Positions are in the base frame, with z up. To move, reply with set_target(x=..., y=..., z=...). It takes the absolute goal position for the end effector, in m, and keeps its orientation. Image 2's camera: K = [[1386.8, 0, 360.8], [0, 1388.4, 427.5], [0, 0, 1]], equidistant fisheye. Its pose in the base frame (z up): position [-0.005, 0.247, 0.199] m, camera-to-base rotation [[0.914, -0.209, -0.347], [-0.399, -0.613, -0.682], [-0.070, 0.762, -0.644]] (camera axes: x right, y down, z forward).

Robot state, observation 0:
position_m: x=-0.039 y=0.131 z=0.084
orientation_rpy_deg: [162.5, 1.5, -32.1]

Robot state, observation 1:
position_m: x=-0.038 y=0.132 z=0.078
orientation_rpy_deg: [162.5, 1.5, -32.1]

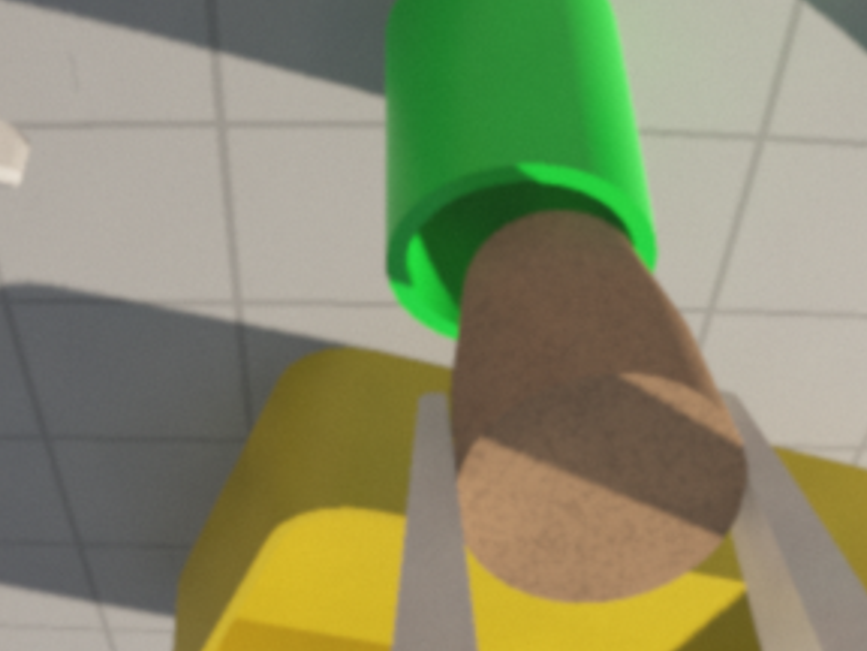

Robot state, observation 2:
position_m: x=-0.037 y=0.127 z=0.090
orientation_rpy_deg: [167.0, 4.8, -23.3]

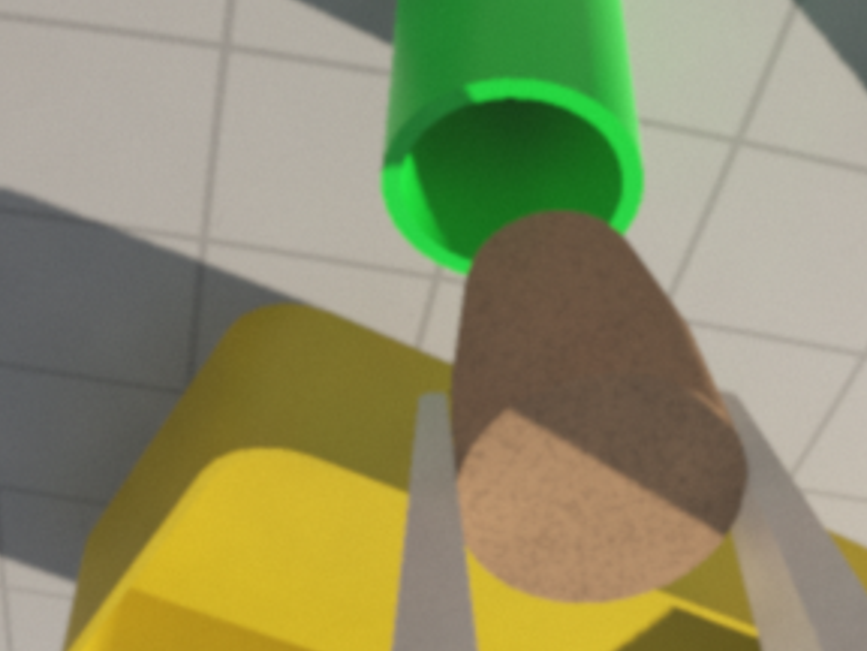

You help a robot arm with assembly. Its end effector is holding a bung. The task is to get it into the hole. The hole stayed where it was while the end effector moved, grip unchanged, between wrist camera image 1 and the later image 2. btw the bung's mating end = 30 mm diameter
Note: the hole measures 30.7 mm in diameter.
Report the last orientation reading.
[167.0, 4.8, -23.3]
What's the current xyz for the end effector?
x=-0.037 y=0.127 z=0.090
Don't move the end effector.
set_target(x=-0.037, y=0.127, z=0.090)
